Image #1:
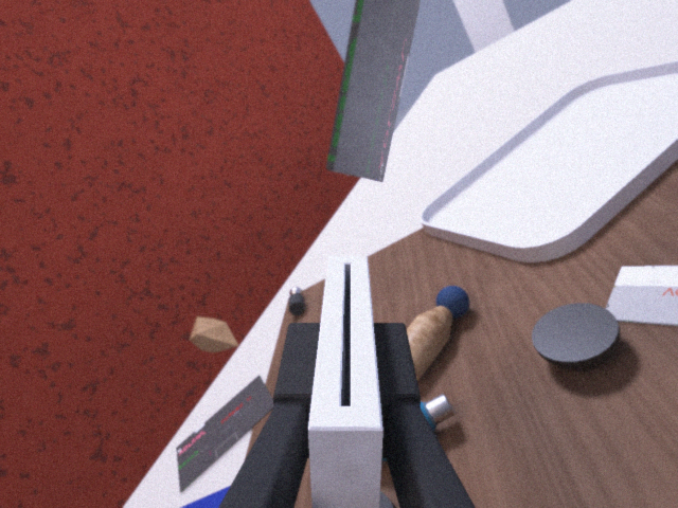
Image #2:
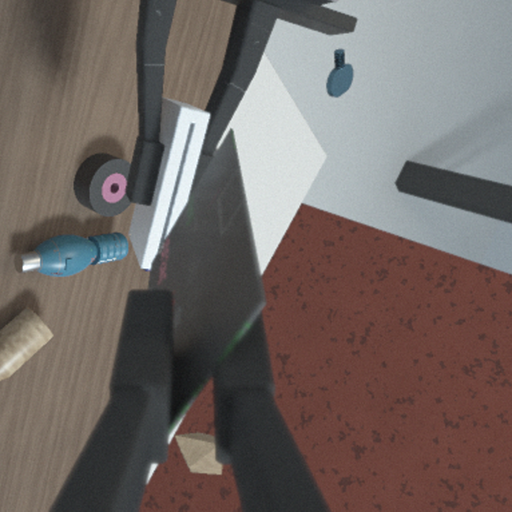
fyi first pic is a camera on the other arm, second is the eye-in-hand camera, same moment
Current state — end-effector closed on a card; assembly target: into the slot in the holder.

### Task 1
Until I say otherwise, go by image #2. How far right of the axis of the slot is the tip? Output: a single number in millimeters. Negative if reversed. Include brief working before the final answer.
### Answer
Tip at (189,199), slot at (174,192)
Gap along the axis ≈ 31.9 mm
Pushed straight in, it lands at (170,176)
Its miss has a component of 3.8 px left
Scale that way ≈ 2.59 px/mm
Offset = 3.8 / 2.59 = 1.5 mm
=> -1.5
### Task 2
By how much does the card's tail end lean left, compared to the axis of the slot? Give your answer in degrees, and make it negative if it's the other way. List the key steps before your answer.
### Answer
Tip at (189,199)
50 mm back along its center line: (186,291)
If it were straight, that would be at (238,256)
The difference has a component of 49.6 px left
At about 4.15 px/mm, that's 49.6 / 4.15 = 12.0 mm
Its tail end leans asin(12.0 / 50) = 14° that way, so its tip points right
=> 14
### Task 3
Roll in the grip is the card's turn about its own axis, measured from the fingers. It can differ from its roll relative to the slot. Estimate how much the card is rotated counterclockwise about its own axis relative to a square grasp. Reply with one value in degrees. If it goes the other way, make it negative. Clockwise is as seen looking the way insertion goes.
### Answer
-28
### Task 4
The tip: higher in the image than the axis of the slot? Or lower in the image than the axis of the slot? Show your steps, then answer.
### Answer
Tip at (189,199), slot at (174,192)
Gap along the axis ≈ 31.9 mm
Pushed straight in, it lands at (170,176)
Its miss has a component of 16.3 px up in the image
Scale that way ≈ 2.55 px/mm
Offset = 16.3 / 2.55 = 6.4 mm
=> Higher
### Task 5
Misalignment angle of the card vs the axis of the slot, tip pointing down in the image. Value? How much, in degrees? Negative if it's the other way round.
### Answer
-10
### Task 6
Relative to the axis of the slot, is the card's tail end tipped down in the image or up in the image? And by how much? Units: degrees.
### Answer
Down, 10 degrees
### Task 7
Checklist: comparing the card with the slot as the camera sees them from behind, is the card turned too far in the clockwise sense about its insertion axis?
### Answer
Yes
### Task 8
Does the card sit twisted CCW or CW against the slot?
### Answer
It sits twisted 12° CW.
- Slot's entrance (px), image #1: (347,314)
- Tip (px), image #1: (364,178)
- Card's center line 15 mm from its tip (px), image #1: (382,89)
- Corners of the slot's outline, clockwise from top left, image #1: (344,263), (350,263), (350,401), (340,401)
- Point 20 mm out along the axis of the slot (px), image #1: (347,230)
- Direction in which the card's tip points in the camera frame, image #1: [-0.19, 0.96, 0.20]
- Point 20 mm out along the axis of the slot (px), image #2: (186,207)
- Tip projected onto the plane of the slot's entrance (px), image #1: (361,329)
